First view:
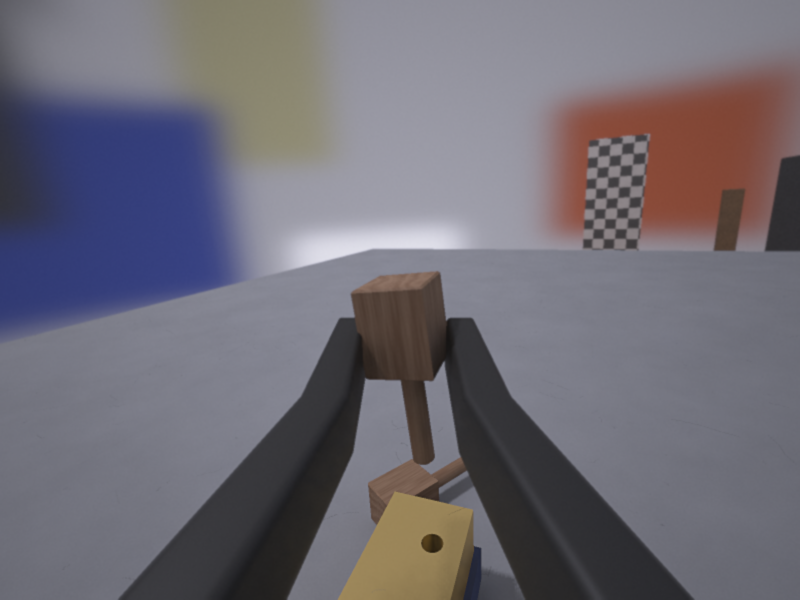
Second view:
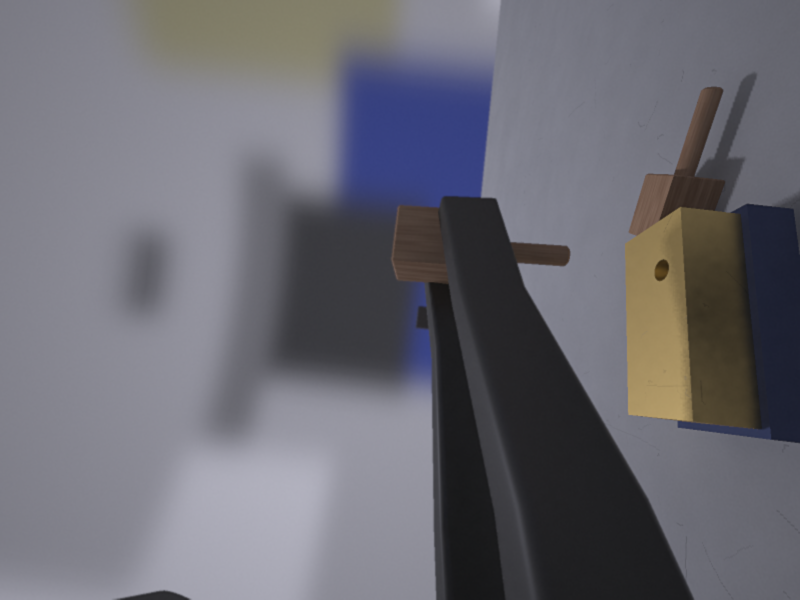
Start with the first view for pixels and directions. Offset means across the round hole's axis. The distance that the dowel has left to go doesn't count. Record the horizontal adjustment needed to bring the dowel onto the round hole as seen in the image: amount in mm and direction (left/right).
1.0 mm right
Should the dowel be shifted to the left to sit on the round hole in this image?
No
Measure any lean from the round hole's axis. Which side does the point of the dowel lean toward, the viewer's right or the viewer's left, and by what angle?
The viewer's right, 5°
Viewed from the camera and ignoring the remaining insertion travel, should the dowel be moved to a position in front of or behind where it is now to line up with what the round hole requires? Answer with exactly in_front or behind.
in_front
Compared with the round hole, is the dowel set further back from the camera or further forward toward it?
Further back
